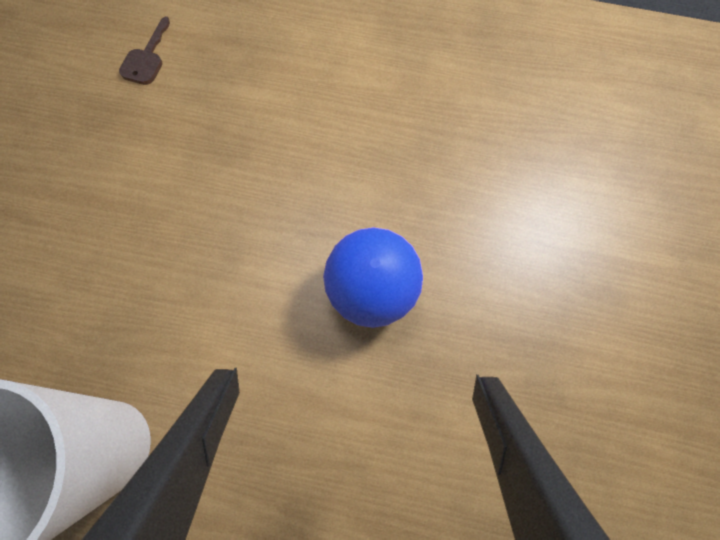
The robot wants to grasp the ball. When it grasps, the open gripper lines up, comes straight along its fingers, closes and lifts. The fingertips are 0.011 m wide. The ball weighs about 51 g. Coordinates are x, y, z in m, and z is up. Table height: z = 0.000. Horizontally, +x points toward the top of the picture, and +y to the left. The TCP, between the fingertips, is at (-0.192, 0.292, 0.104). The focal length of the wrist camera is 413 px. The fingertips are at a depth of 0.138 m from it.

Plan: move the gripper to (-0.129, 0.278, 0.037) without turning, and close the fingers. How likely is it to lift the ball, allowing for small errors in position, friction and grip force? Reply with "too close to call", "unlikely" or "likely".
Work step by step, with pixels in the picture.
Open fingertips: (308, 261) and (456, 265)
Their height above the table: 0.037 m
Way in: clear.
The fingers overlap it by 0.023 m from their tips.
Width at the pads: 0.052 m
Once gripped, the pads press on it about 15° from head-on.
Weight: about 51 g
Center of mass: (373, 277)
The pads can hold that.
Answer: likely

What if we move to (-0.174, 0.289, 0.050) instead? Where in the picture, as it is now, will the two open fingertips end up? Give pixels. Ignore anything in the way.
(277, 343) and (444, 348)

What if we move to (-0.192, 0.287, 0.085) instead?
(265, 381) and (473, 387)

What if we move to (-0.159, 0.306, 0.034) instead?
(251, 317) and (403, 321)

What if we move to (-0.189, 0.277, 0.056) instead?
(301, 376) and (477, 381)

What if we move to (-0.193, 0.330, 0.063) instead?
(174, 384) and (359, 389)

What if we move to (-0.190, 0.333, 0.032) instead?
(194, 378) and (351, 383)

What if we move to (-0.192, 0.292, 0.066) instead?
(263, 381) and (449, 387)

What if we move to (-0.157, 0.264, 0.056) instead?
(331, 306) and (498, 311)
